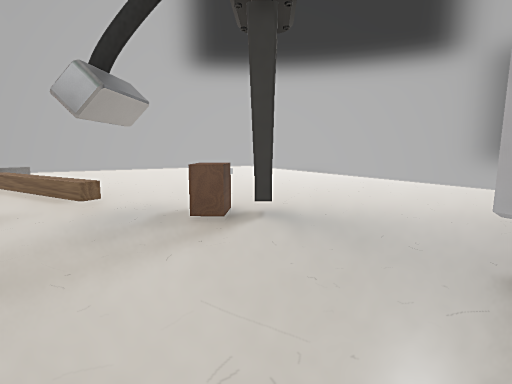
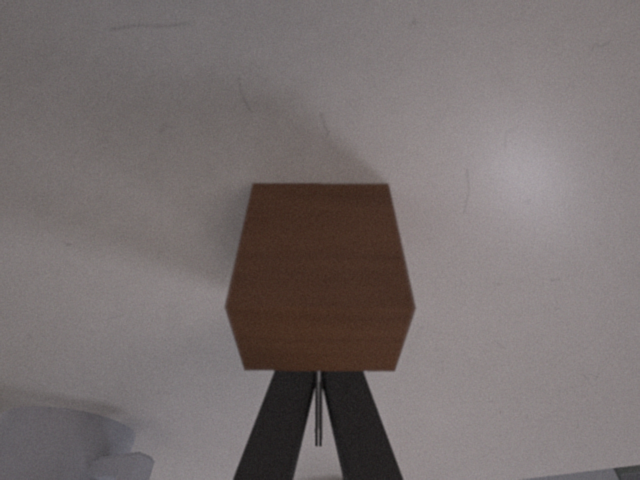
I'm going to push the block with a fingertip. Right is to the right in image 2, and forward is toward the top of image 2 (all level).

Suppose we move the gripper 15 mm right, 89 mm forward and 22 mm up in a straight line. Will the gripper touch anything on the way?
Yes
